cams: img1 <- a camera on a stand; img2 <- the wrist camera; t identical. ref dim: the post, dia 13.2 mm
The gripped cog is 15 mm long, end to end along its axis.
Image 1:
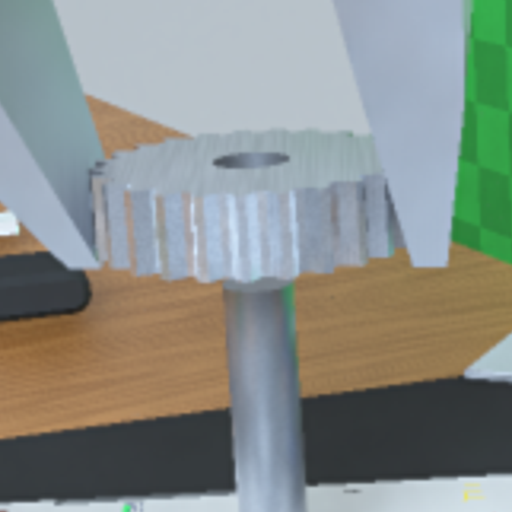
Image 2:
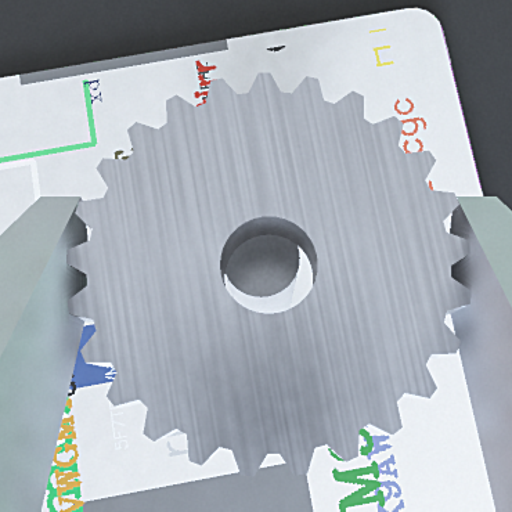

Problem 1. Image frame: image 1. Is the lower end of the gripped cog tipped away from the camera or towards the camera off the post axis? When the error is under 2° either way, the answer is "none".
none

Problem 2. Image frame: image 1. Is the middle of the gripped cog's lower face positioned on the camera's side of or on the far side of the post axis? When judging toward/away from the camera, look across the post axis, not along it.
Camera's side

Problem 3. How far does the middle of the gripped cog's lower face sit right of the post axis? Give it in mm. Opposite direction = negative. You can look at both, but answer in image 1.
0.3
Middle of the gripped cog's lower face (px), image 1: (256, 240)
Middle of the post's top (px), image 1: (257, 282)
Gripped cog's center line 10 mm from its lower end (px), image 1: (252, 186)
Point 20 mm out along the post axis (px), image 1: (250, 176)
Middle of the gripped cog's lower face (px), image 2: (268, 278)
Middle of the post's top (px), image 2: (261, 258)
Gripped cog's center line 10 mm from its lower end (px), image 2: (268, 269)
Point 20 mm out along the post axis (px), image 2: (260, 237)
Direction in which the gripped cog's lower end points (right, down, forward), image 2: [0.00, 0.24, 0.97]
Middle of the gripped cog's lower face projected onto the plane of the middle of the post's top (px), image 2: (268, 285)
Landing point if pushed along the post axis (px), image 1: (259, 289)

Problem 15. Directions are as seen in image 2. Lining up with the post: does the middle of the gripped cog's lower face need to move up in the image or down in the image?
Up

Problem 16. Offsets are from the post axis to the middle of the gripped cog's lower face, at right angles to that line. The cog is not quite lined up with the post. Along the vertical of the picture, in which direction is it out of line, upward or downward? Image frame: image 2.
Downward
